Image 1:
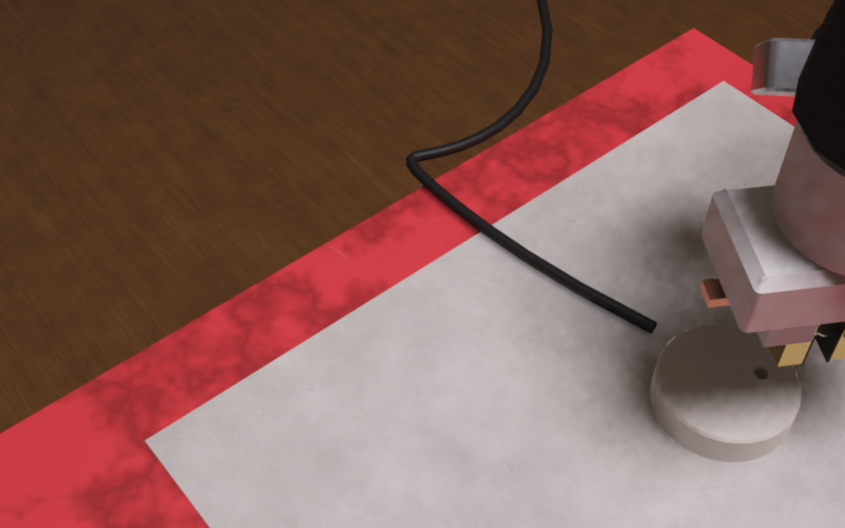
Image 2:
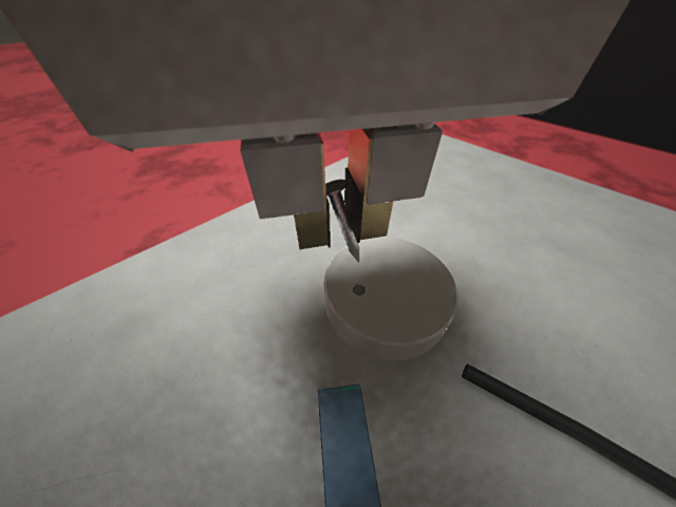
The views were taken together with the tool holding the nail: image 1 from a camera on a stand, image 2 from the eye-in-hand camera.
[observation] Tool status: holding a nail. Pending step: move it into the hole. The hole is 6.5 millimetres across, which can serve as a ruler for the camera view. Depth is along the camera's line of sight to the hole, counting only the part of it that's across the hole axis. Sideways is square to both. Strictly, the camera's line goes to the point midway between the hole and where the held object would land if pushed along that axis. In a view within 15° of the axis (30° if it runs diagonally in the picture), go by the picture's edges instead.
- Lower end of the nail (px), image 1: (773, 358)
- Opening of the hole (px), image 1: (761, 373)
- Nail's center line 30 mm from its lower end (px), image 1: (811, 331)
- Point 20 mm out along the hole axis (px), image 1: (771, 348)
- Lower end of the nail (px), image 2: (358, 261)
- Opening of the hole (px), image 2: (358, 288)
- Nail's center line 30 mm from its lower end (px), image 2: (338, 205)
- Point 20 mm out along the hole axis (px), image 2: (361, 262)
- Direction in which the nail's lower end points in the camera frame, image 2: [0.31, 0.76, 0.57]
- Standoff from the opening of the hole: 17.0 mm
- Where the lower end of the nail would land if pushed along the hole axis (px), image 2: (356, 283)
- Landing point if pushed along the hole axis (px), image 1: (764, 378)
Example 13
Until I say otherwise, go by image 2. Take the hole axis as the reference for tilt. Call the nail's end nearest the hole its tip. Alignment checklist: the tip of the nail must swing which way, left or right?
left
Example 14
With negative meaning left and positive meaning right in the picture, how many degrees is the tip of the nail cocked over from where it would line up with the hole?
19.2°
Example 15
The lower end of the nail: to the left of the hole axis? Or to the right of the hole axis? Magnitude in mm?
Left, 1.4 mm
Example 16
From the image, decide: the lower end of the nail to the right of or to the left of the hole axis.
Left
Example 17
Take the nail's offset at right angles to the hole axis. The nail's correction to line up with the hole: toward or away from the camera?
Toward
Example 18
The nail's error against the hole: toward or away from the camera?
Away
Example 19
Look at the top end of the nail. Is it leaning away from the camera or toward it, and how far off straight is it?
Away from the camera, 7.8 degrees
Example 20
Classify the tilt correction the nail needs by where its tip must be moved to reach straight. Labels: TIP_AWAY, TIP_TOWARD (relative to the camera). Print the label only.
TIP_AWAY
